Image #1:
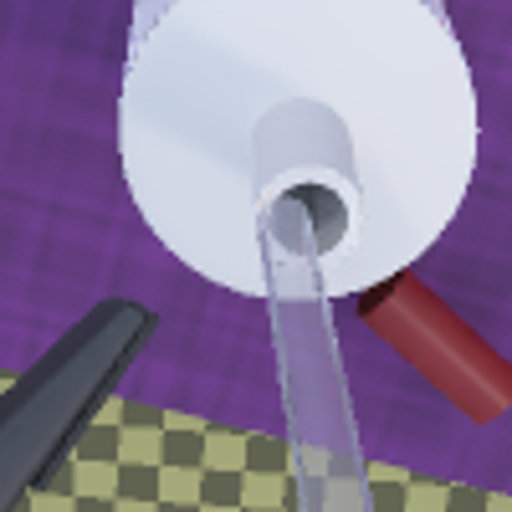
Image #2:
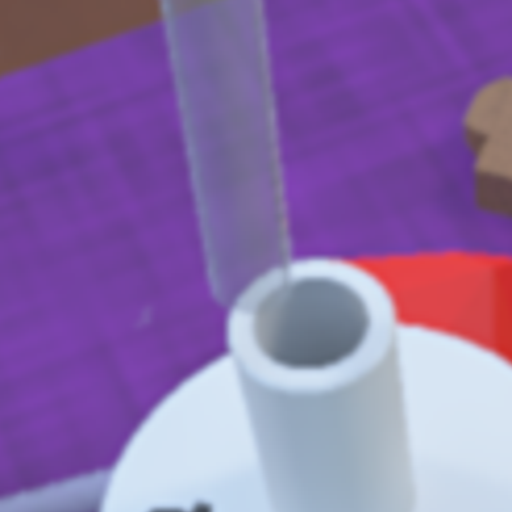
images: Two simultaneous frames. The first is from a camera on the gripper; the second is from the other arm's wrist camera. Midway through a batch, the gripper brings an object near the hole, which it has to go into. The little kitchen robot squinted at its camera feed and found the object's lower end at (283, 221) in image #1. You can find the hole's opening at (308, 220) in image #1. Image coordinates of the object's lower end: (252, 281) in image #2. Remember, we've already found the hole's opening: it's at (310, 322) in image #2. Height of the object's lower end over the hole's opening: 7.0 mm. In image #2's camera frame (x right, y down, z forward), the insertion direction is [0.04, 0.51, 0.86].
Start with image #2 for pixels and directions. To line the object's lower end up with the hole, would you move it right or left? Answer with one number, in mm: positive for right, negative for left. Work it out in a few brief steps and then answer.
Tip at (252, 281), hole at (310, 322)
Gap along the axis ≈ 7.0 mm
Pushed straight in, it lands at (262, 329)
Its miss has a component of 48.5 px left
Scale that way ≈ 10.25 px/mm
Offset = 48.5 / 10.25 = 4.7 mm
=> +4.7

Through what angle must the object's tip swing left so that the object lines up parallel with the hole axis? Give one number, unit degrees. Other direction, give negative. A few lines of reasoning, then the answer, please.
Tip at (252, 281)
20 mm back along its center line: (229, 123)
If it were straight, that would be at (217, 125)
The difference has a component of 12.4 px right
At about 11.87 px/mm, that's 12.4 / 11.87 = 1.0 mm
Its tail end leans asin(1.0 / 20) = 3° that way, so its tip points left
=> -3
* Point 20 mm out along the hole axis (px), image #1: (315, 275)
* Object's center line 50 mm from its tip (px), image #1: (314, 390)
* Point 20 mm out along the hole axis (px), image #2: (283, 177)
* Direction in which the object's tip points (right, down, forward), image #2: [-0.02, 0.52, 0.86]
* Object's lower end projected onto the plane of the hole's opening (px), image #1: (281, 203)
